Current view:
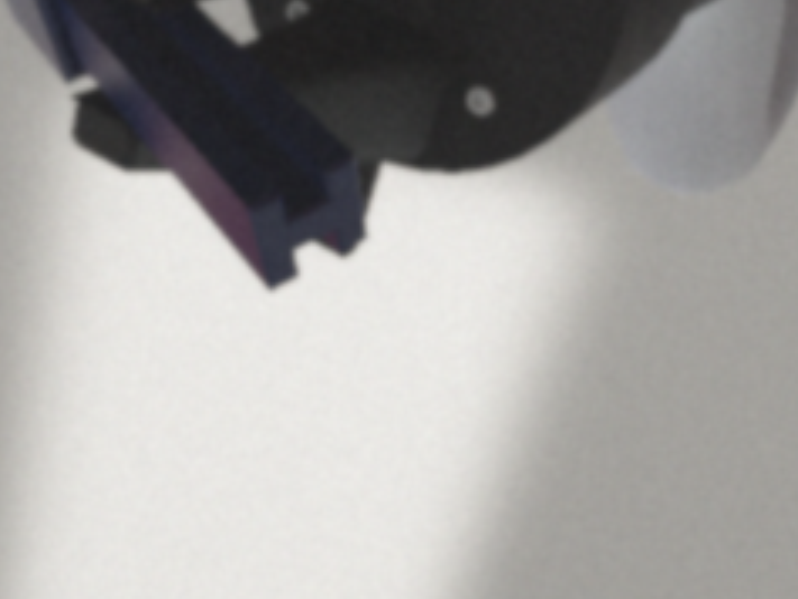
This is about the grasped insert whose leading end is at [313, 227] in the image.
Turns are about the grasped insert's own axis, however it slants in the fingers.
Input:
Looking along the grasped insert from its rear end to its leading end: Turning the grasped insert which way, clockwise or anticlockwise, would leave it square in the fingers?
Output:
Anticlockwise
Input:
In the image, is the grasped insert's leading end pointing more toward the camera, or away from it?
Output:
Toward
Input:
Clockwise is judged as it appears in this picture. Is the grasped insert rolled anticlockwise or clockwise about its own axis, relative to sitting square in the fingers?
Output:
Anticlockwise
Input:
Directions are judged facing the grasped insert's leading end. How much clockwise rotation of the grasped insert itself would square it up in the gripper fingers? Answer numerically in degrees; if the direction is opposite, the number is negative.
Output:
25
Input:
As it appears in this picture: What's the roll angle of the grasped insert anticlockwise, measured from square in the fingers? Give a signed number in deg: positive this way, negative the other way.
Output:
25
